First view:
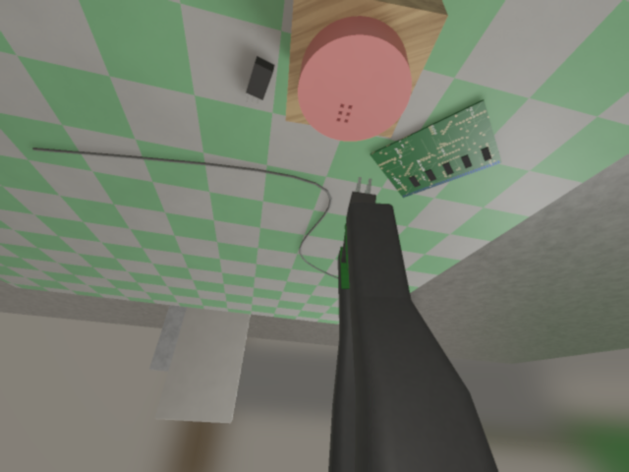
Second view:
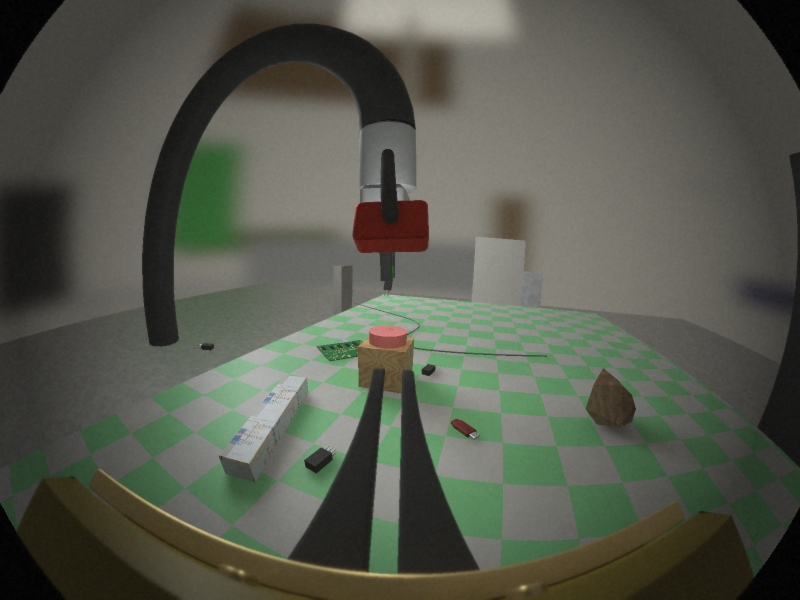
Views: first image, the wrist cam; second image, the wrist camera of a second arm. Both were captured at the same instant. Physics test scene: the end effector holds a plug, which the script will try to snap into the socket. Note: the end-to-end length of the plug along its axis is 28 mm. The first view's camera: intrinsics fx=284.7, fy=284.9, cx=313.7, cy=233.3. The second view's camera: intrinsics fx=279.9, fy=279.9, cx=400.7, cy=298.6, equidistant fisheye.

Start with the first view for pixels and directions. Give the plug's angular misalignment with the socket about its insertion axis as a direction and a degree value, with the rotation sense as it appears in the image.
anticlockwise 6.6 deg

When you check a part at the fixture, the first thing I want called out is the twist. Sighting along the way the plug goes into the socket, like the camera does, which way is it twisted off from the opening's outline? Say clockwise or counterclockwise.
counterclockwise

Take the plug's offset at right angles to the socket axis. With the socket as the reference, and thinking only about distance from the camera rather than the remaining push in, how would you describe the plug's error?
Closer to the camera than the target

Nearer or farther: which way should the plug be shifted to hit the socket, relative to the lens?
Farther

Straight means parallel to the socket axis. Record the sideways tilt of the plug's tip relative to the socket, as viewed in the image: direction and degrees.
Right, 6.7°

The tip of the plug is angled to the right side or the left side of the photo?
It is angled to the right side.

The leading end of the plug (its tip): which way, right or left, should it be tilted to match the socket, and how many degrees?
Left, 6.7°

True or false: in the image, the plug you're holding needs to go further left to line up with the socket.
True

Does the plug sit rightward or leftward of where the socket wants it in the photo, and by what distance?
Rightward, 6.9 mm
